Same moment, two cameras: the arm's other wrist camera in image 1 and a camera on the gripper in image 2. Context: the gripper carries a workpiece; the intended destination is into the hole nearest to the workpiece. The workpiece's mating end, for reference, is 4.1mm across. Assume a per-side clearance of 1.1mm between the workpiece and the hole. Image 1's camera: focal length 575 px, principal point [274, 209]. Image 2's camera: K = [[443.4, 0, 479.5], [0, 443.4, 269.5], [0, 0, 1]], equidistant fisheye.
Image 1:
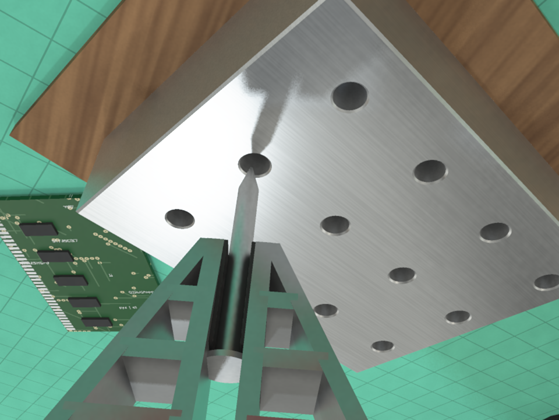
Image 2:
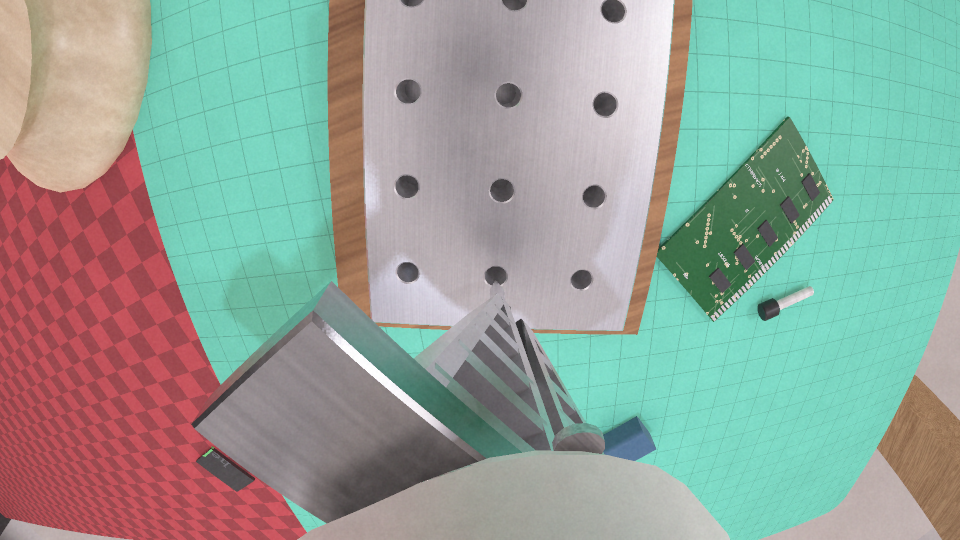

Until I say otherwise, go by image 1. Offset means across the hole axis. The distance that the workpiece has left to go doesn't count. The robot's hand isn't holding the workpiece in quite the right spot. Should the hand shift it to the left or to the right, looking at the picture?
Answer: It should shift it to the right.
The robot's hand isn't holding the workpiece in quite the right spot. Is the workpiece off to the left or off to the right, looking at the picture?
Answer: It's off to the left.
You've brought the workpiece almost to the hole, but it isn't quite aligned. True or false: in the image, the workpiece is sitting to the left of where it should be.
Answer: True
